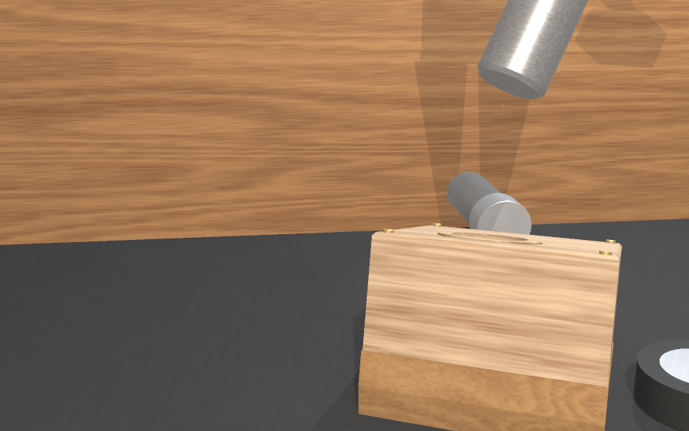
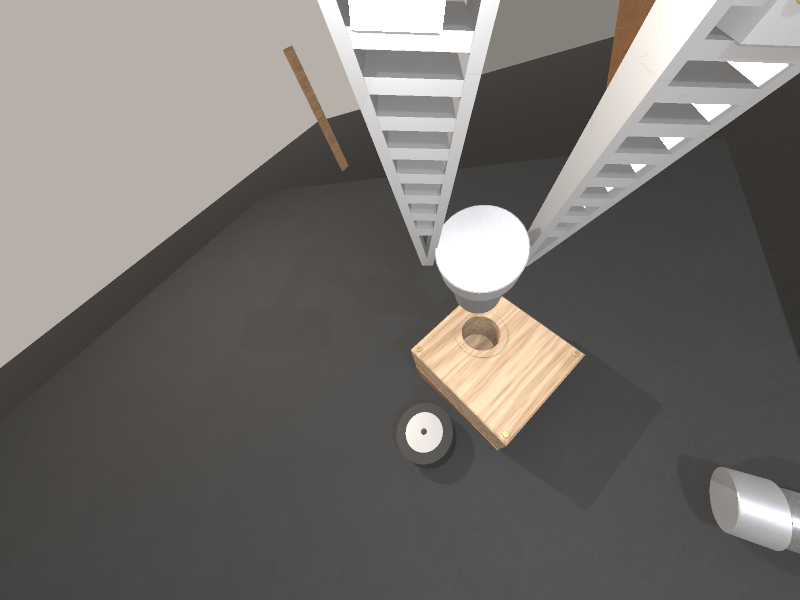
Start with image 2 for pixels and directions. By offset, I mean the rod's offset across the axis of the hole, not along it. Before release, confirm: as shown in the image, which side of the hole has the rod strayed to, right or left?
Left
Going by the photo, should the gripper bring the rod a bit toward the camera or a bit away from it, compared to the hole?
A bit toward the camera, 0.7 mm.
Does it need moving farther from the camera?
No.
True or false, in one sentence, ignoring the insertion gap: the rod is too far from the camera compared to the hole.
True, it is too far from the camera.
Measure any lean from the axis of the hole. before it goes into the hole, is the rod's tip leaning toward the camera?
no
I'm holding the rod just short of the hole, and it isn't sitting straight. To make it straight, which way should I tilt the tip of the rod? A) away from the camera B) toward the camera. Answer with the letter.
B
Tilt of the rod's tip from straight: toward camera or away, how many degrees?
Away, 21°
